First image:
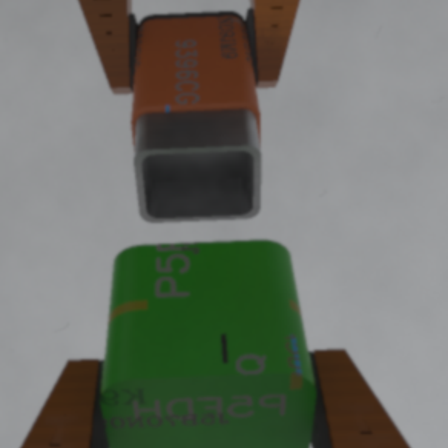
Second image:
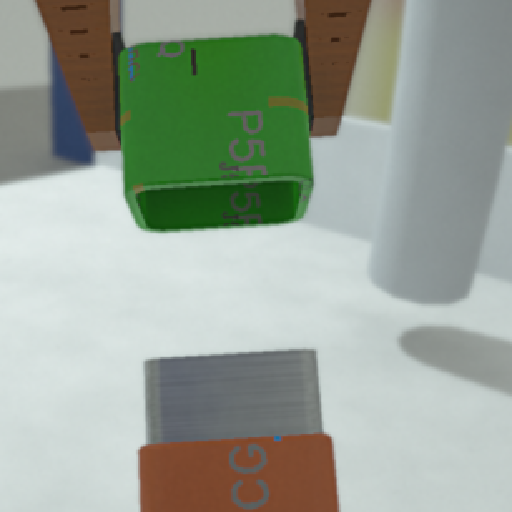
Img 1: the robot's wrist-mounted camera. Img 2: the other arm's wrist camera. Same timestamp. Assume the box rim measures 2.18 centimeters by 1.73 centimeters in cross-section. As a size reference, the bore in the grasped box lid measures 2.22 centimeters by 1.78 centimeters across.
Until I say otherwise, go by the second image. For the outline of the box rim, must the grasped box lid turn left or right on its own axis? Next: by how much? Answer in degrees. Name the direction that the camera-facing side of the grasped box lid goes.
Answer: 0°
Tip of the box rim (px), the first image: (198,186)
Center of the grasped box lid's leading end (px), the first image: (203,289)
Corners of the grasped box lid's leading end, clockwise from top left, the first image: (109,244), (292,236), (286,330), (124,336)
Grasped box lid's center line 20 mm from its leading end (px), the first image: (209,424)
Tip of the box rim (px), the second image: (229,362)
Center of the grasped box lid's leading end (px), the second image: (219,207)
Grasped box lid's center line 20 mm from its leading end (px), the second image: (211,78)
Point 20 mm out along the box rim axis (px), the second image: (220,219)
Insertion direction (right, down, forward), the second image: [0.06, 0.97, -0.24]
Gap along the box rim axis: 22 mm
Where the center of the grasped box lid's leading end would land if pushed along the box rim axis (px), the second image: (229,362)
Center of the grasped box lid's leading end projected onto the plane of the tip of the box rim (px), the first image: (198,186)
